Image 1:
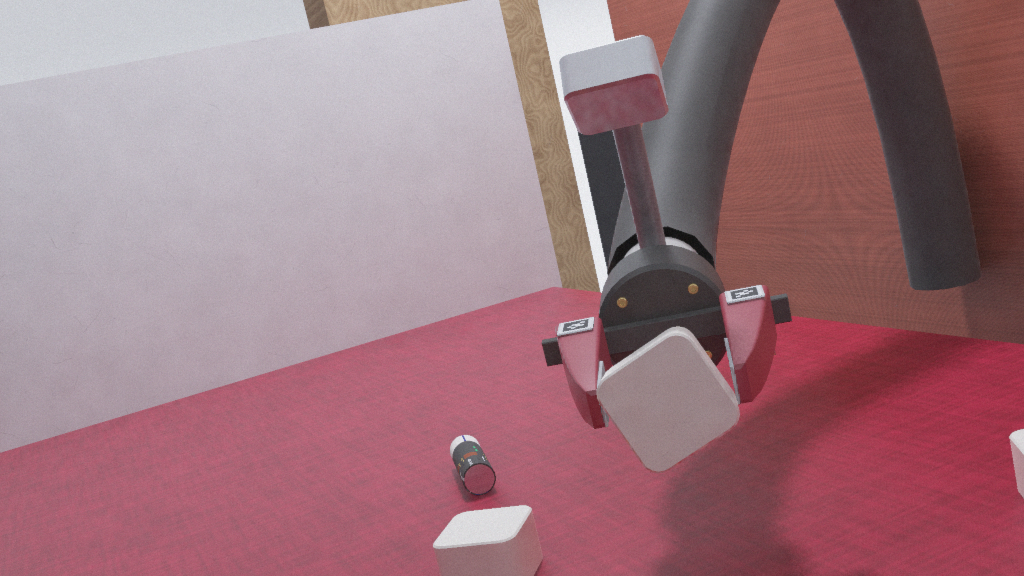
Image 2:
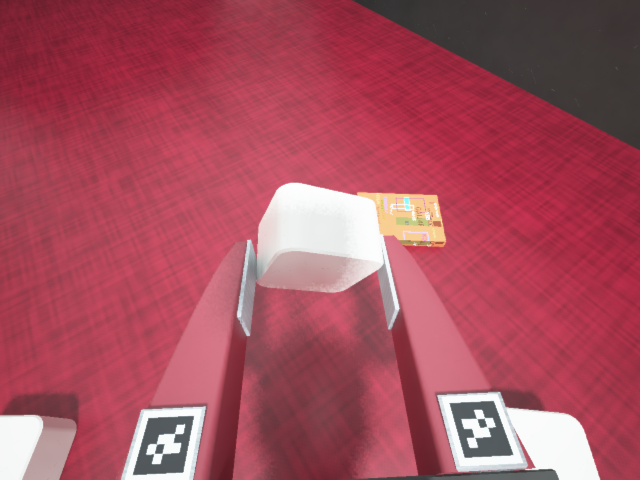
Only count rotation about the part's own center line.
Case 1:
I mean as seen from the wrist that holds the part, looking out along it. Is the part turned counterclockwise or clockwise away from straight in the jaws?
Clockwise
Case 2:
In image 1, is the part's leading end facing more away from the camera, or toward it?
Toward
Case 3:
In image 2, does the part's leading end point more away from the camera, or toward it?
Away
